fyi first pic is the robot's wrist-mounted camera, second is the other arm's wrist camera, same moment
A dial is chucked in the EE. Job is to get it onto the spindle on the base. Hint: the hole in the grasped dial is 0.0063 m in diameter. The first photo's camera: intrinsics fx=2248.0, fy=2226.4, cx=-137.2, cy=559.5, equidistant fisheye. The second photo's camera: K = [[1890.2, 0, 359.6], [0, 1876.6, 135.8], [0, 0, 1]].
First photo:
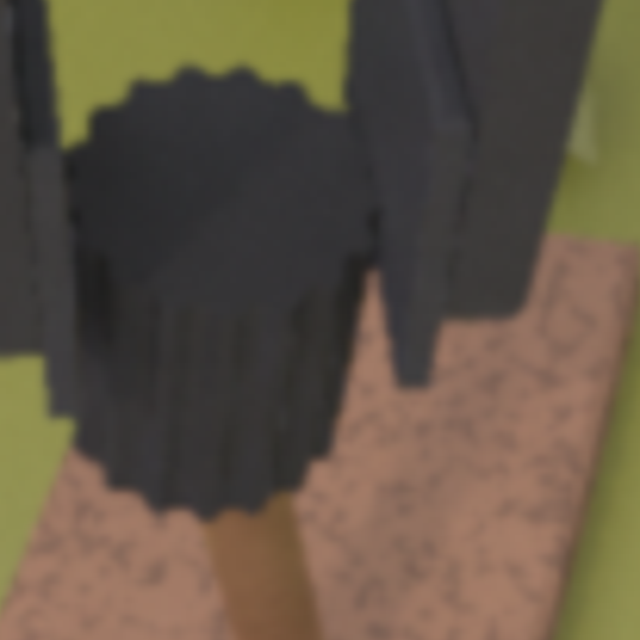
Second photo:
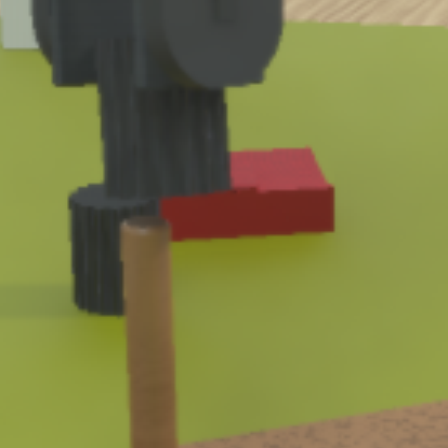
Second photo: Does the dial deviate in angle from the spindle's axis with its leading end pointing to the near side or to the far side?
near side
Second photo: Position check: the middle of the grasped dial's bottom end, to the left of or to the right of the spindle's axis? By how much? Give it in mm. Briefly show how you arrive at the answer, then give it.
Leading end at (169, 192), spindle at (145, 221)
Gap along the axis ≈ 3.0 mm
Pushed straight on, it lands at (169, 216)
Its miss has a component of 24.4 px right
Scale that way ≈ 8.25 px/mm
Offset = 24.4 / 8.25 = 3.0 mm
Answer: right, 3.0 mm
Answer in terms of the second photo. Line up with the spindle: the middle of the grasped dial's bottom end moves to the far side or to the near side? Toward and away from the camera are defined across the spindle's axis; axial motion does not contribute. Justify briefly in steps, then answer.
The second photo: leading end at (169, 192), spindle at (145, 221)
The first photo: leading end at (202, 400), spindle at (213, 385)
Let g be the gap along the axis, d the offset away from the second photo's camera, and s the offset to the right in the second photo
s ≈ 3.0 mm
In the second photo it looks 3.4 mm out along the axis: 0.95 g + 0.33 d = 3.4
In the first photo it looks -0.6 mm out along the axis: 0.64 g - 0.53 d - 0.56 s = -0.6
Solving: g = 3.0 mm, d = 1.6 mm
Answer: near side
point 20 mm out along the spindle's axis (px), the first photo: (146, 140)
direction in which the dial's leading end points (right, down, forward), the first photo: [0.08, 0.47, 0.88]
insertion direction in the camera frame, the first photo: [0.28, 0.55, 0.78]
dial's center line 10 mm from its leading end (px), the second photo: (163, 111)
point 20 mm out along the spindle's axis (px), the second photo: (139, 63)
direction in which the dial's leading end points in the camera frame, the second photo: [0.06, 1.00, 0.05]
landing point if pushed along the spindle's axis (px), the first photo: (211, 432)
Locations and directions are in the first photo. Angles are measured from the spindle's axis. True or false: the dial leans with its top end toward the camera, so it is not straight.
True
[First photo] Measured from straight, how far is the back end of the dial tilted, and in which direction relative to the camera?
8°, toward the camera
